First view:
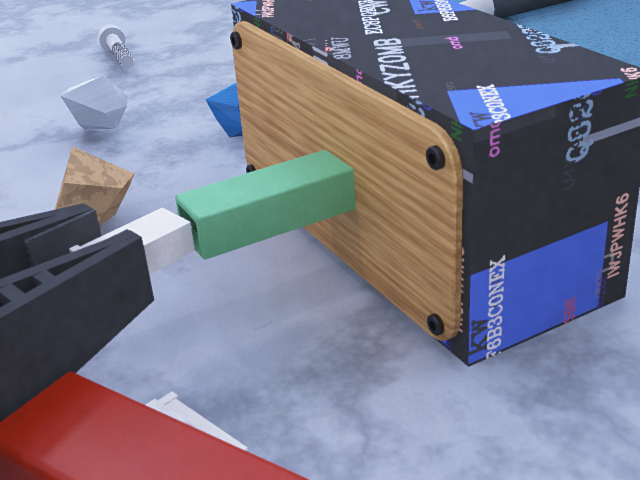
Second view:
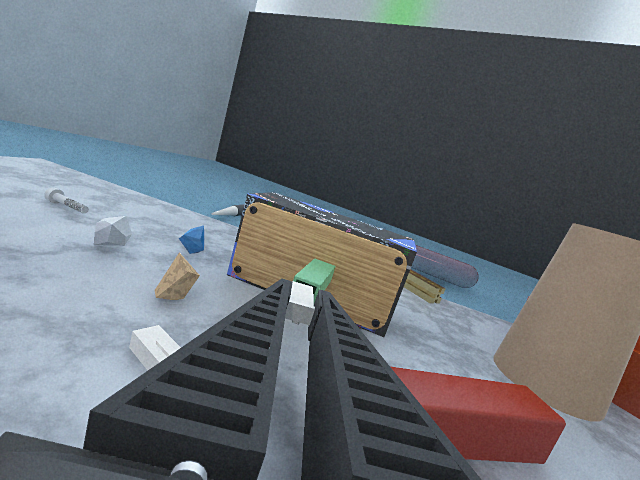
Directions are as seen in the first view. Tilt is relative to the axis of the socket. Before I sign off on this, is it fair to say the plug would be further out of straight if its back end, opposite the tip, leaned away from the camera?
No

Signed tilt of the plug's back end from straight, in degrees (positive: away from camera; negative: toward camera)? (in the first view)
-13°

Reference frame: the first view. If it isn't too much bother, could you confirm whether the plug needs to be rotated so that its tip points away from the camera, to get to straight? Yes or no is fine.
No

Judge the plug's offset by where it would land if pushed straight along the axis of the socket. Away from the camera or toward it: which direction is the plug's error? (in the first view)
Away from the camera.

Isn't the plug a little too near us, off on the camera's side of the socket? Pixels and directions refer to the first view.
No

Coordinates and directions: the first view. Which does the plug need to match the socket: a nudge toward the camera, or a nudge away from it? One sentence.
It needs a nudge toward the camera.

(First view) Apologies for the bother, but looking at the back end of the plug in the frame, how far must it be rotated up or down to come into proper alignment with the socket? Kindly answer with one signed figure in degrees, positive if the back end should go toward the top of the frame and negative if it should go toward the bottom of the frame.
+8°

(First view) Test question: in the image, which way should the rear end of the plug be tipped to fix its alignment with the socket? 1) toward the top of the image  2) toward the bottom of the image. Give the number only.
1

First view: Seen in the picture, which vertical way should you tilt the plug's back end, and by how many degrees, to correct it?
Up, 8°
